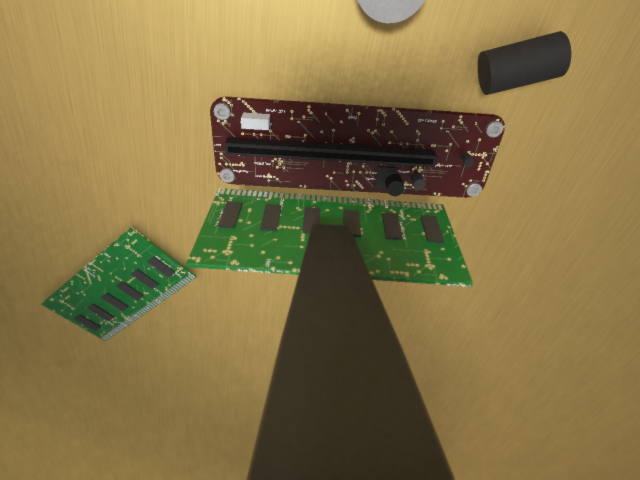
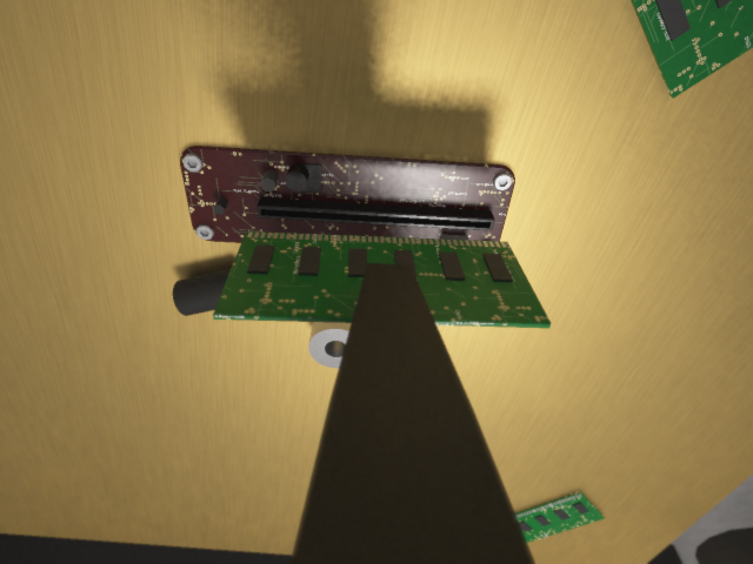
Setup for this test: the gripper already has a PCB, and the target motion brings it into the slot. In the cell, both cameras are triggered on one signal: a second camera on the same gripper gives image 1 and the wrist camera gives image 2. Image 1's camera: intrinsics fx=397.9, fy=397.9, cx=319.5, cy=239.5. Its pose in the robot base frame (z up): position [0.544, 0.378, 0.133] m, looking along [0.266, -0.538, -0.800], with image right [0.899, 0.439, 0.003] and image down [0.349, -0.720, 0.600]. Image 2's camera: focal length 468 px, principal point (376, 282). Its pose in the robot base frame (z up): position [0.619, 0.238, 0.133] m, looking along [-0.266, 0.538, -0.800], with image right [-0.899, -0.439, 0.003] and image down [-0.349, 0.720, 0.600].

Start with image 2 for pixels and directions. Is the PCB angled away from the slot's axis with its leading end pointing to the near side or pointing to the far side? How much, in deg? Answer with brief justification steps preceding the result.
If it were straight, the PCB would be seen about 32° from end-on
It's seen about 30° from end-on
Its rear end leans 32 - 30 = 2° to the near side, so its leading end points to the far side
Final answer: Far side, 2°
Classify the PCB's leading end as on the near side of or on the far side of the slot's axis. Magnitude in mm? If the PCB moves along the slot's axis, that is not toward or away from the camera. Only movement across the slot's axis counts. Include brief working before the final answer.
Image 2: leading end at (379, 238), slot at (376, 218)
Image 1: leading end at (331, 197), slot at (331, 155)
Let g be the gap along the axis, d the offset away from image 2's camera, and s the offset to the right in image 2
s ≈ 0.7 mm
In image 2 it looks 6.4 mm out along the axis: 0.49 g + 0.87 d = 6.4
In image 1 it looks 15.7 mm out along the axis: 0.42 g - 0.9 d - 0.06 s = 15.7
Solving: g = 24.1 mm, d = -6.2 mm
Final answer: Near side, 6.2 mm
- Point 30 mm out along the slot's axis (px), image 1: (333, 191)
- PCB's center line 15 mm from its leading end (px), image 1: (331, 220)
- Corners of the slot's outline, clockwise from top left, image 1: (230, 146), (431, 158), (430, 164), (230, 152)
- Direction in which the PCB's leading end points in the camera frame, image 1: [0.03, -0.63, 0.78]
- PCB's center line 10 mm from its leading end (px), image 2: (380, 254)
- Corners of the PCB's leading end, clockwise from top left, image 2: (252, 231), (501, 241), (500, 245), (252, 235)
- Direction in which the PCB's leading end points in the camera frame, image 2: [-0.04, -0.57, 0.82]
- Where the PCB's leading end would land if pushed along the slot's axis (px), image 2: (378, 204)
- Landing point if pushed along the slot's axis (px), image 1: (329, 168)
